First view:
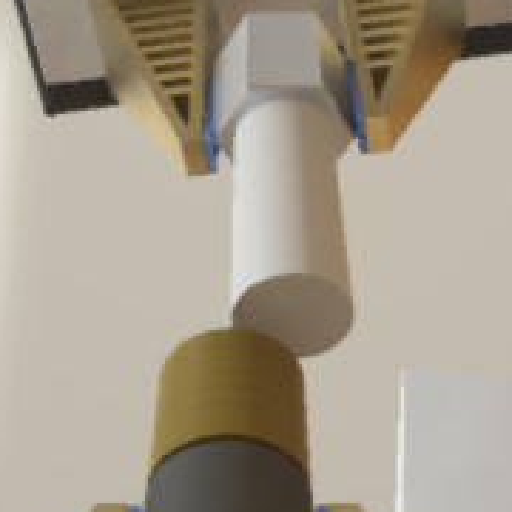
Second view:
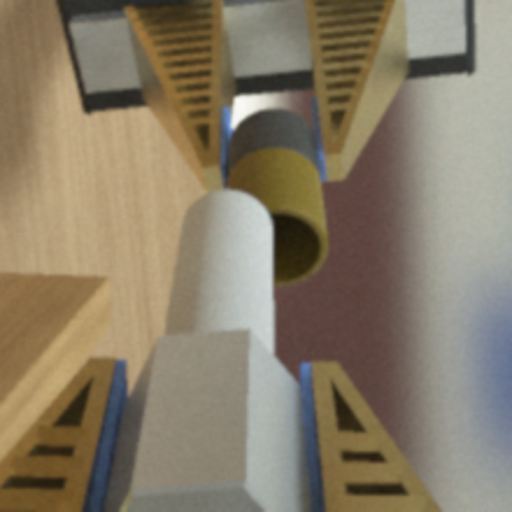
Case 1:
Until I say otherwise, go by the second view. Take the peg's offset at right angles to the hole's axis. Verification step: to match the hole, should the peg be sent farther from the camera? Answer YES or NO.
YES
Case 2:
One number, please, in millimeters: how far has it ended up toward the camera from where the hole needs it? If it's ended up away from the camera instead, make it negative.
+7.4 mm
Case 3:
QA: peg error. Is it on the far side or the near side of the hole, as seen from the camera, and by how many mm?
Near side, 7.4 mm
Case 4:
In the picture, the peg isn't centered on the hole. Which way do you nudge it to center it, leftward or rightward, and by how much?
Rightward, 9.4 mm
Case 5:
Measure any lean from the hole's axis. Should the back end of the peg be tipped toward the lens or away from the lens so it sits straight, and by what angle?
Away from the lens, 8°
